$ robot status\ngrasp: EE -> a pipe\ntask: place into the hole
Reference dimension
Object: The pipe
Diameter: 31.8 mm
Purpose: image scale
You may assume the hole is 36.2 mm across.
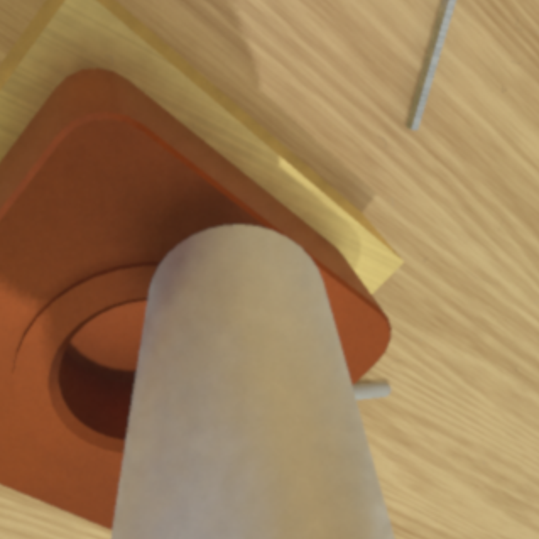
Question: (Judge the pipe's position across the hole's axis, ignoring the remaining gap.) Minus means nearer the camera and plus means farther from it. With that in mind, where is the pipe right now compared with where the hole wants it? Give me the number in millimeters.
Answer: -20.0 mm
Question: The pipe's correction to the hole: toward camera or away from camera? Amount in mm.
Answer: Away from camera, 20.0 mm.
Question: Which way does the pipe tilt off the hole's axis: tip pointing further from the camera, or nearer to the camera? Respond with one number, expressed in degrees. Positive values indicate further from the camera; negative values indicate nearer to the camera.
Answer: 4
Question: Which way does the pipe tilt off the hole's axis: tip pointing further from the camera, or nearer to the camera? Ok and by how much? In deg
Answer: 4° further
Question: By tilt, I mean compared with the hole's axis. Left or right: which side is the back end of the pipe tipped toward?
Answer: Left
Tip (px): x=237, y=306
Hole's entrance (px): x=148, y=380
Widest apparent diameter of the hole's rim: 177 px
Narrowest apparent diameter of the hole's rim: 138 px
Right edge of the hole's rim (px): x=232, y=356
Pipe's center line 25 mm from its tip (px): x=242, y=390
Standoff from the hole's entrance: 12.3 mm
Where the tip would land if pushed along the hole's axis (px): x=223, y=273
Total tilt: 11°
